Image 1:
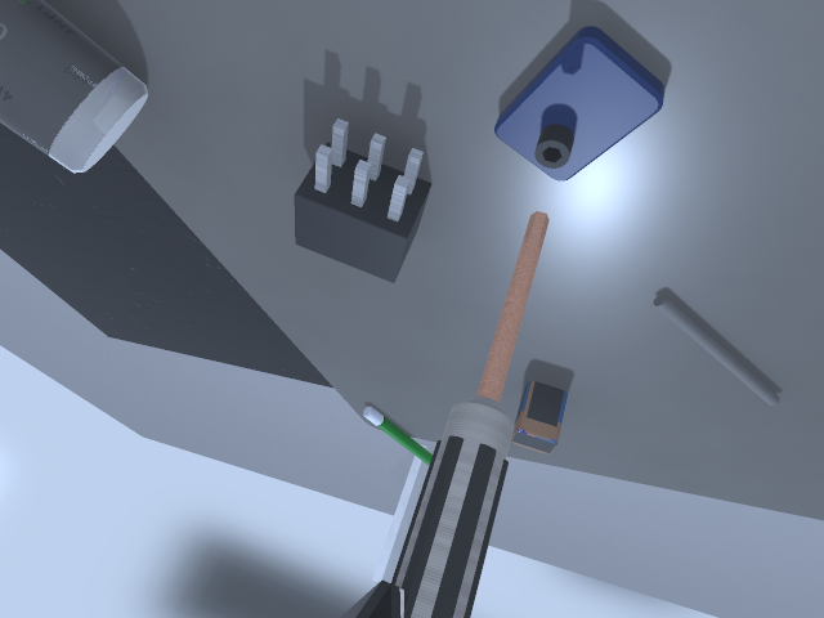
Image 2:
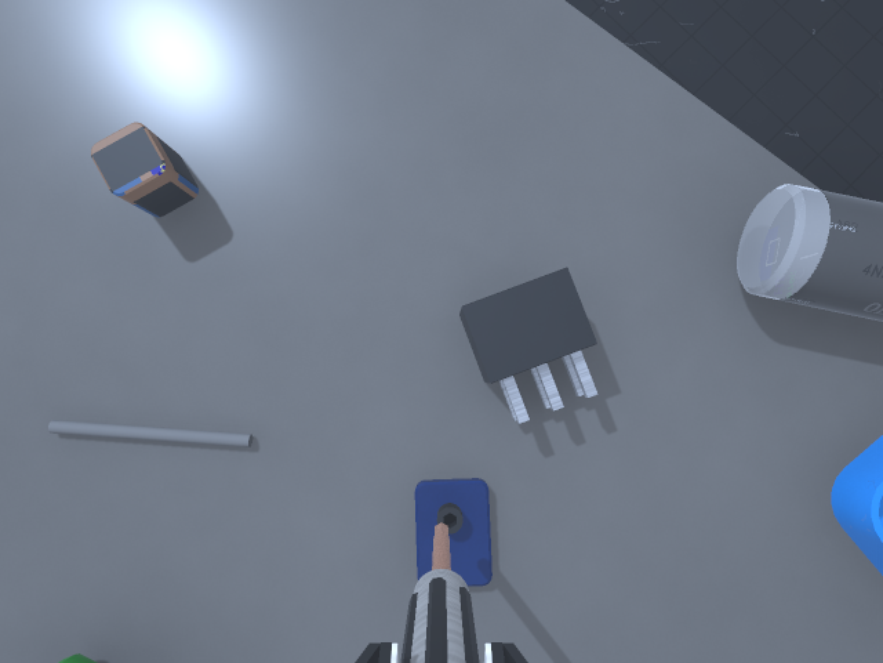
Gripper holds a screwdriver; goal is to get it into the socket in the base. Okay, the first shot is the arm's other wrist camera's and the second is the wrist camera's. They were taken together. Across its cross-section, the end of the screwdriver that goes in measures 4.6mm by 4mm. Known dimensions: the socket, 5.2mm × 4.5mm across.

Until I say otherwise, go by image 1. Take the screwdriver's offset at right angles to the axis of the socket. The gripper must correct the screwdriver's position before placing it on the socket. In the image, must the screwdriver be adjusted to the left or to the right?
To the left
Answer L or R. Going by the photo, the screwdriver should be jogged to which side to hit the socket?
L
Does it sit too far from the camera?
Yes.
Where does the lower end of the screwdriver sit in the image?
[540, 217]
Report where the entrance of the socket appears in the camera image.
[551, 154]
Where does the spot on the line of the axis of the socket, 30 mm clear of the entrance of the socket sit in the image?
[526, 242]
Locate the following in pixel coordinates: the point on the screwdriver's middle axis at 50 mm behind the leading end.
[486, 402]
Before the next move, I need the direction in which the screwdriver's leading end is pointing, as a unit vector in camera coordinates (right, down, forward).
[0.33, -0.80, 0.50]
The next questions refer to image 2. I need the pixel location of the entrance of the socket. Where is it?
[449, 520]
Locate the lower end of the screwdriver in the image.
[441, 529]
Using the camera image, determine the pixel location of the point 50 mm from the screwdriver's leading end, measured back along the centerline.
[441, 592]
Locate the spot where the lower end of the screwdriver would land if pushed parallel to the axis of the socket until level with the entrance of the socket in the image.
[441, 514]
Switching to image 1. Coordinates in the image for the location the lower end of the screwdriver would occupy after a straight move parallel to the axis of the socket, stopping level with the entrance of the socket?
[555, 165]
